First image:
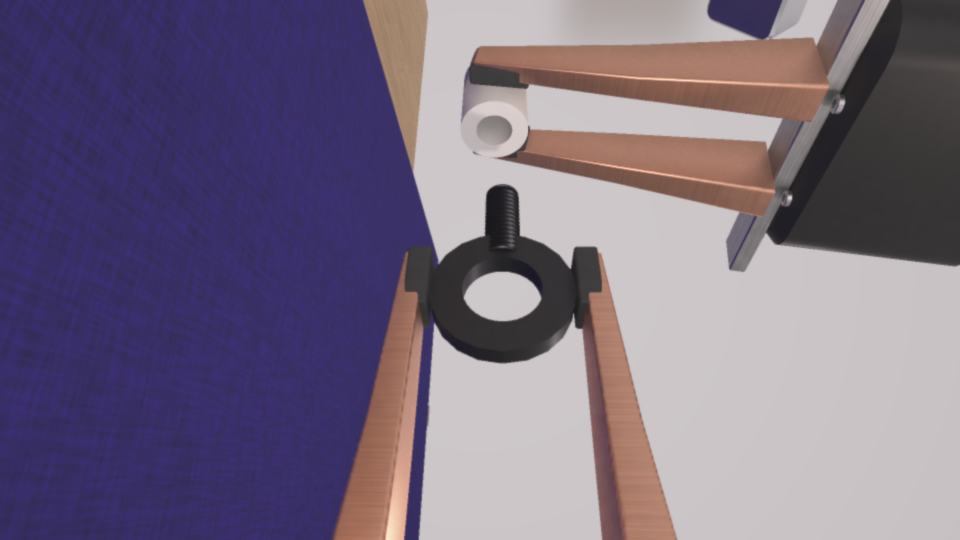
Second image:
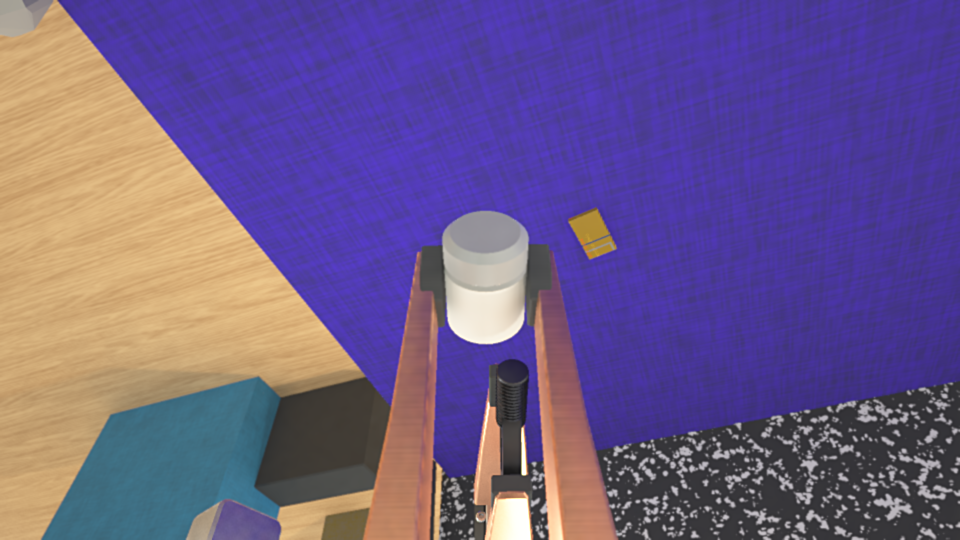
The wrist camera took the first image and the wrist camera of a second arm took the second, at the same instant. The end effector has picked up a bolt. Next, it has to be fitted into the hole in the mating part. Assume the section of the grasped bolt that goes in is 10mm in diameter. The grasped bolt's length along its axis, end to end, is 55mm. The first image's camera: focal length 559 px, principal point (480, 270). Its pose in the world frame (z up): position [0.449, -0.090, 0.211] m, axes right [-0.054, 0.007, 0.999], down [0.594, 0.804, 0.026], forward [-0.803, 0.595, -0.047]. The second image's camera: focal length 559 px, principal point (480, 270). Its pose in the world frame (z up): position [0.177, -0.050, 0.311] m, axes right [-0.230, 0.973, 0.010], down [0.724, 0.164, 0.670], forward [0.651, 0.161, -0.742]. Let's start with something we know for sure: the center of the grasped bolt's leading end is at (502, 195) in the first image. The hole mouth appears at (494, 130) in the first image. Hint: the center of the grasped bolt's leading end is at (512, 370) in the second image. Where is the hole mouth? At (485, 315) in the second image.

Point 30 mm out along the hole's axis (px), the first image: (493, 197)
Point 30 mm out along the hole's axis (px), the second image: (486, 383)
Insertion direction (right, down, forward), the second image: [-0.01, -0.76, -0.65]
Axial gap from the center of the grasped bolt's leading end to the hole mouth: 21 mm
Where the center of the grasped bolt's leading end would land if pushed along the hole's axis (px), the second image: (514, 321)
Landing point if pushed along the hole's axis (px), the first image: (502, 150)
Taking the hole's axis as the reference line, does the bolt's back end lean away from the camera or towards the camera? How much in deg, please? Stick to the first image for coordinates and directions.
0 degrees
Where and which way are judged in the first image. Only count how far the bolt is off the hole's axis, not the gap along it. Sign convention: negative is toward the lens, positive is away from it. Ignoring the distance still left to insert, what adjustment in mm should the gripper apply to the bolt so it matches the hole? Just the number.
-8
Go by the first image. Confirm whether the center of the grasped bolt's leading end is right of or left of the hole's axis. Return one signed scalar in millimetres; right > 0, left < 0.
3
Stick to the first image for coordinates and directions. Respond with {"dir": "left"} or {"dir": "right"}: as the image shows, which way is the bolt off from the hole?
{"dir": "right"}
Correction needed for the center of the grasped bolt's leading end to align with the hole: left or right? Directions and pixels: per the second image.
Left
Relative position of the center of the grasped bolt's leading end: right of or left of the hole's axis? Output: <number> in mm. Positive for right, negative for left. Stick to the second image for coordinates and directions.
8
